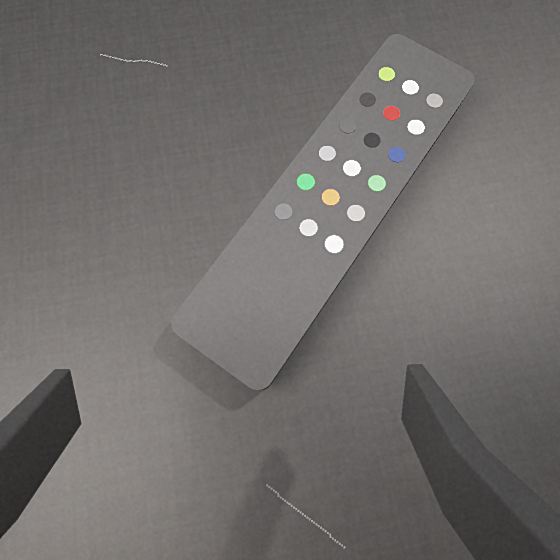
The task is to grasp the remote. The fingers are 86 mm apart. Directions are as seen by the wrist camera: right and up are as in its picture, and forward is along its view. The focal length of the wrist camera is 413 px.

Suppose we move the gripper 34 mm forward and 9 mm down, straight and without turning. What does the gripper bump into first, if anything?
Nothing

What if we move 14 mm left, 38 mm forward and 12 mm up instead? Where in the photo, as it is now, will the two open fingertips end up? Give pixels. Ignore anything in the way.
[89, 333] and [331, 330]

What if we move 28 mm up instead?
[76, 291] and [403, 287]
